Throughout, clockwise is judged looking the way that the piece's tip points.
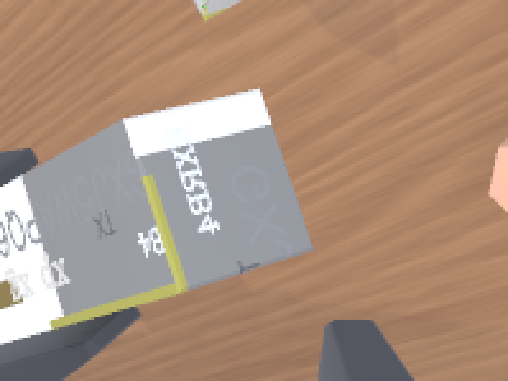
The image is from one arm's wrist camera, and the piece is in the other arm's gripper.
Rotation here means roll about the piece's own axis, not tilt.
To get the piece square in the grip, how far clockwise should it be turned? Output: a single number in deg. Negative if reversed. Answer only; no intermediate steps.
19
